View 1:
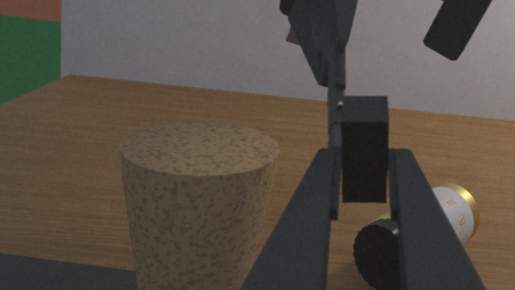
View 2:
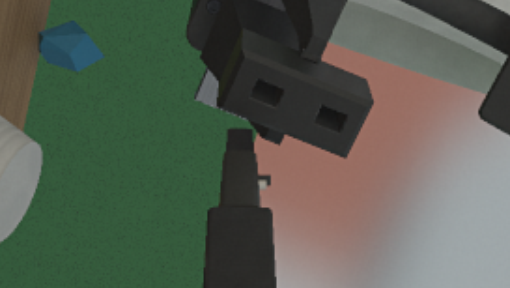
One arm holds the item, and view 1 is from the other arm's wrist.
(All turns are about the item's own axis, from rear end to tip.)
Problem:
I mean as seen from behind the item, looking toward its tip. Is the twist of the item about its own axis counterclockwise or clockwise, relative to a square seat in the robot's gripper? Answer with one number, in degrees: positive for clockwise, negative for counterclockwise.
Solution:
0
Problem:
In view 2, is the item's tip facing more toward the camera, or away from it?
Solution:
away
